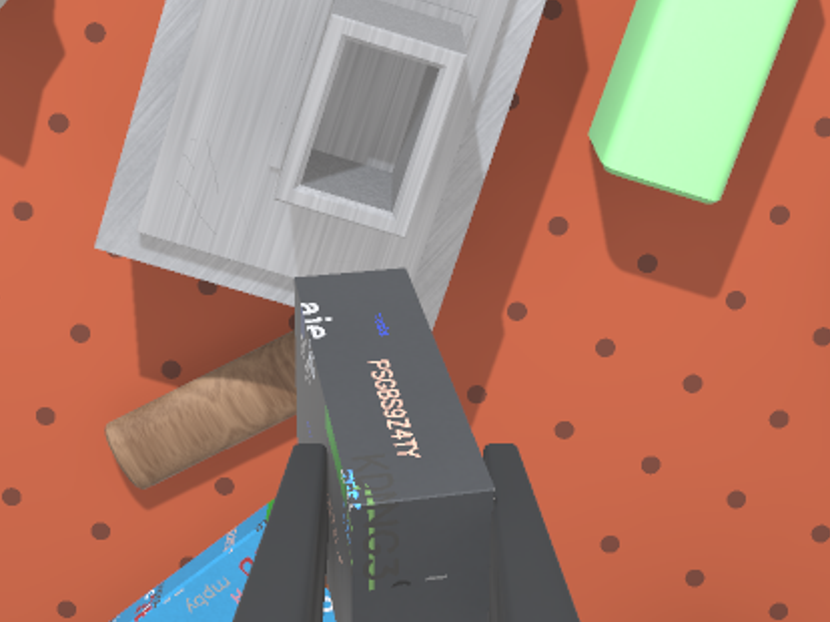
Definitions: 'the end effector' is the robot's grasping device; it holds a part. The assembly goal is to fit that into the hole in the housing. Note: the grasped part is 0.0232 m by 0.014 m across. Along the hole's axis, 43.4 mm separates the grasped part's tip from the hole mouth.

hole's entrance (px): (369, 128)
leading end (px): (350, 353)
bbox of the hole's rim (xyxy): [299, 40, 440, 214]
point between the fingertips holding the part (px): (405, 492)
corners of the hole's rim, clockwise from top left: (346, 40), (440, 69), (392, 214), (299, 186)
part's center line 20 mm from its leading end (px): (378, 446)
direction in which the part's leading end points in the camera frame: [-0.19, -0.31, 0.93]
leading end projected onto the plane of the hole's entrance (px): (358, 233)

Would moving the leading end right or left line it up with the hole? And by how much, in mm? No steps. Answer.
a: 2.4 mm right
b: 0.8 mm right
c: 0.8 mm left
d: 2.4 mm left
b

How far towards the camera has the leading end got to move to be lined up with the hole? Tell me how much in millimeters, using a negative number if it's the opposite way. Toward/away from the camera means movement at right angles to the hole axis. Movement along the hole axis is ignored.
17.0

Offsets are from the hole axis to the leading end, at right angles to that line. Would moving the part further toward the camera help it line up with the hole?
Yes

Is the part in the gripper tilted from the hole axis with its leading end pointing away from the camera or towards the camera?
towards

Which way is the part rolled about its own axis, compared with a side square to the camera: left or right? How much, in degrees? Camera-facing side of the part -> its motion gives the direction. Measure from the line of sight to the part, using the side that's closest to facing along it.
right, 14 degrees

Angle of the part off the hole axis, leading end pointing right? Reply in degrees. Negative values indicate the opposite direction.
-11

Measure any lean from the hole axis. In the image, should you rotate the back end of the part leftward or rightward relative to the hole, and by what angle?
Leftward, 11°

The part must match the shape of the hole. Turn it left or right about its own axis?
right

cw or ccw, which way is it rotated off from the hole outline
ccw
